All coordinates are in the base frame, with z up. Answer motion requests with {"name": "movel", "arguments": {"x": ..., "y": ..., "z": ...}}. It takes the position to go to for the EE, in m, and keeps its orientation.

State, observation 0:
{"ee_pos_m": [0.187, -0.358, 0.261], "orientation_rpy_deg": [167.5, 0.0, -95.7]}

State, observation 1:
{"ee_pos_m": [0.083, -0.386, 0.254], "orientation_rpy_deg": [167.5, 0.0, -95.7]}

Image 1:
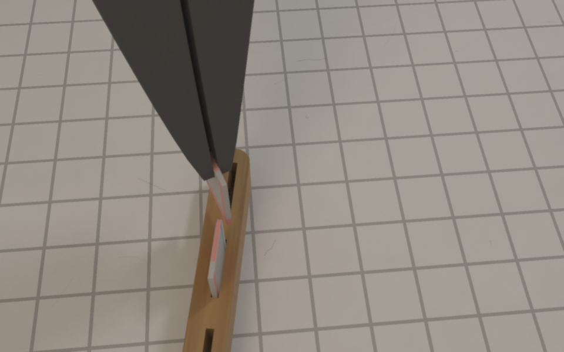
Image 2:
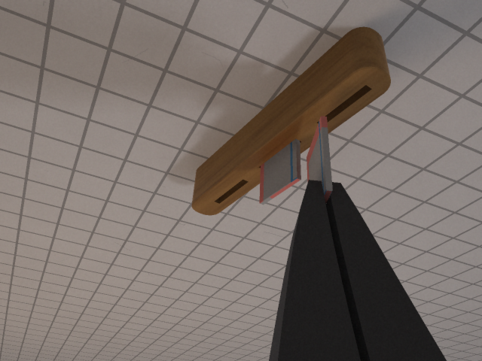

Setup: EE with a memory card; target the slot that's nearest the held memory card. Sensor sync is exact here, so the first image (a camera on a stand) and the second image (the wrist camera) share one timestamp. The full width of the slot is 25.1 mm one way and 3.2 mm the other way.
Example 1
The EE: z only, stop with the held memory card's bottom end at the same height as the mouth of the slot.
{"name": "movel", "arguments": {"x": 0.083, "y": -0.386, "z": 0.245}}
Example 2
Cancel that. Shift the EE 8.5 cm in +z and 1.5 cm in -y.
{"name": "movel", "arguments": {"x": 0.083, "y": -0.401, "z": 0.339}}
